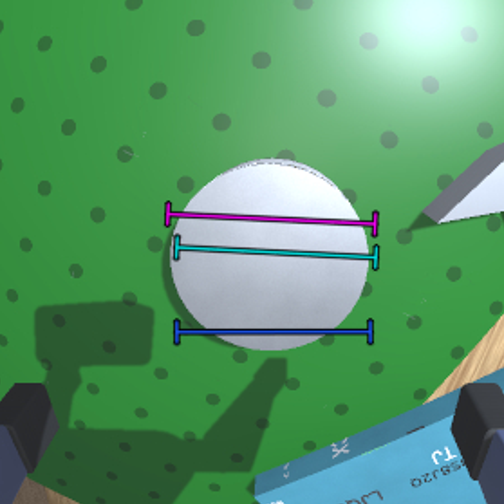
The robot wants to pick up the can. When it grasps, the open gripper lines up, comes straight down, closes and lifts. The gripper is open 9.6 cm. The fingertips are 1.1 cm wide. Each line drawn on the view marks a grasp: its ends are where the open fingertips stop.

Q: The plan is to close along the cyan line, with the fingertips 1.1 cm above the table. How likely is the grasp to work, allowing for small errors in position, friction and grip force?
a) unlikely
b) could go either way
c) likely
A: c
